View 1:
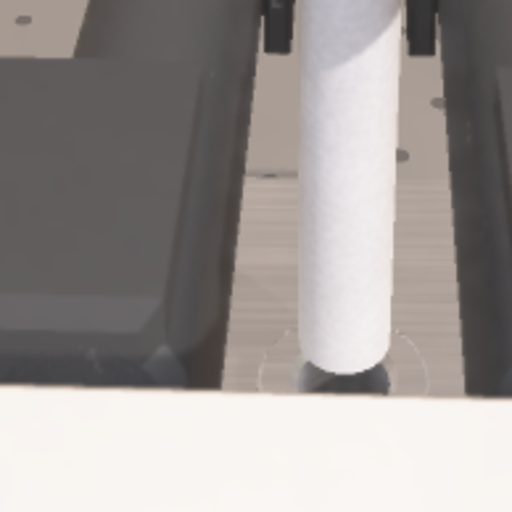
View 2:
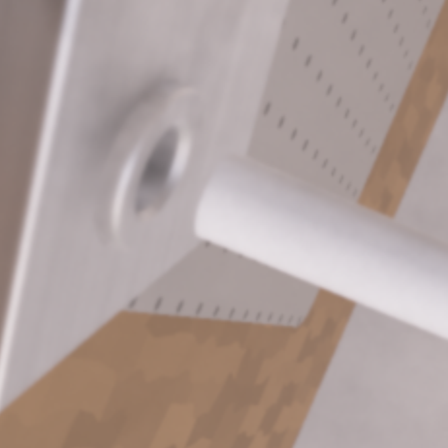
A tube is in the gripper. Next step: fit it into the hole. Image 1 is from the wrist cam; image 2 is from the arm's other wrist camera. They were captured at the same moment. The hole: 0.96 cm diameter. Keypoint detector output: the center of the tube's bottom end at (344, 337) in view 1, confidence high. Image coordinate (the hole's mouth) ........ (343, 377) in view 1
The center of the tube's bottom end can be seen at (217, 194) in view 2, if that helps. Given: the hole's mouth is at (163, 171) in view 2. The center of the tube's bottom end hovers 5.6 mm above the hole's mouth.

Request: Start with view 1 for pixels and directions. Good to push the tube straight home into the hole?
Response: Yes. It's lined up and straight, so guide it straight in.
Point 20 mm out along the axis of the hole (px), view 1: (346, 227)
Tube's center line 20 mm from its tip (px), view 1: (347, 182)
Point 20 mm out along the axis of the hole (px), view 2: (354, 251)
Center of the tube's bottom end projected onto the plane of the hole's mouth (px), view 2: (163, 171)
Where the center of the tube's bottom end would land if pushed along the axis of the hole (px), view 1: (343, 377)
